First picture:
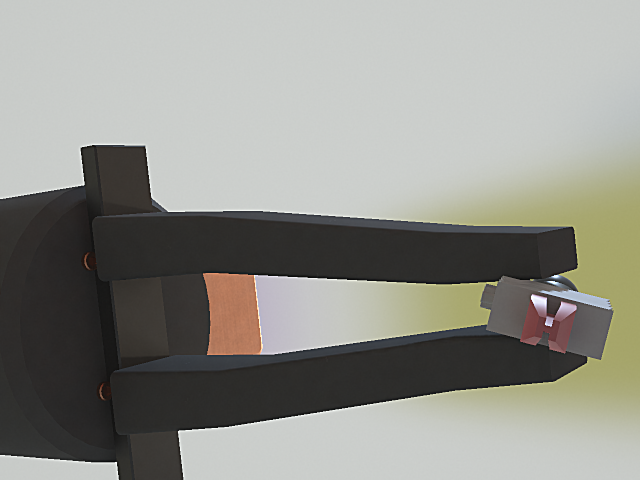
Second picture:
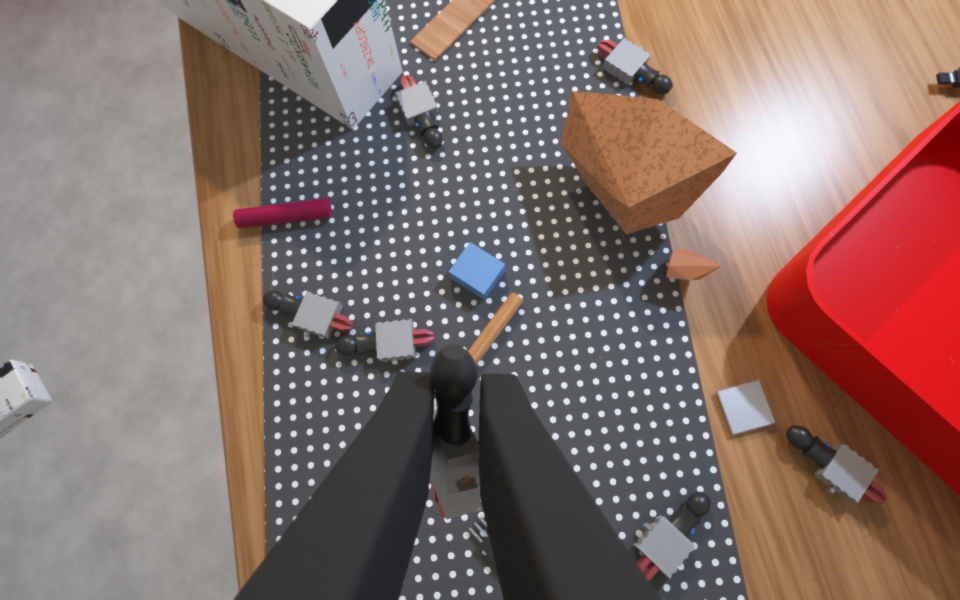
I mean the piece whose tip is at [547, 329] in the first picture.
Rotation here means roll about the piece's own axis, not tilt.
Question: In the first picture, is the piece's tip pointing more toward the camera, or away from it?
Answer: Toward
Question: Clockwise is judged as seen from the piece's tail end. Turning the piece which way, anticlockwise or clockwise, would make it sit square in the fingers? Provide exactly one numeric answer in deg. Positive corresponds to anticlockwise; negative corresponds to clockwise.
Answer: -19
